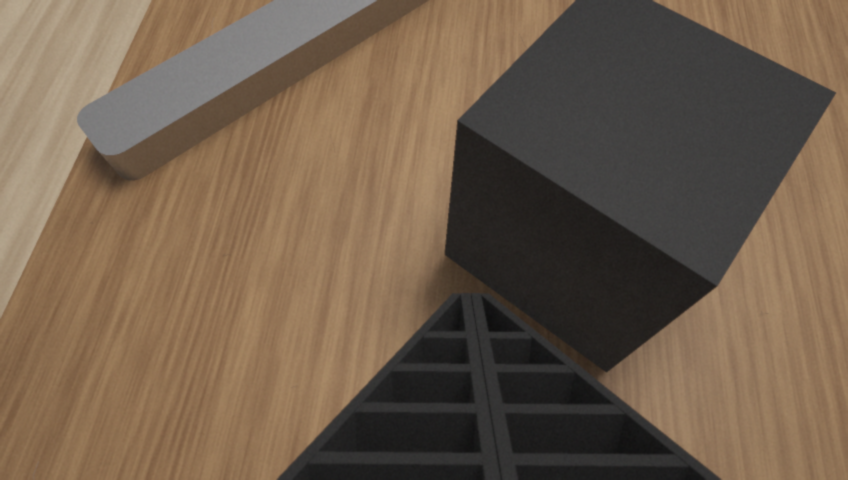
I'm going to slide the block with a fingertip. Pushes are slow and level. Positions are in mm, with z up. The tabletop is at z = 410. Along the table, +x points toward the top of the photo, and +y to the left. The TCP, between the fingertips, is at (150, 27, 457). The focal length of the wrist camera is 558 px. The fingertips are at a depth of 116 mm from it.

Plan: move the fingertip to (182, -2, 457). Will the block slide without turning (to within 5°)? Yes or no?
Yes
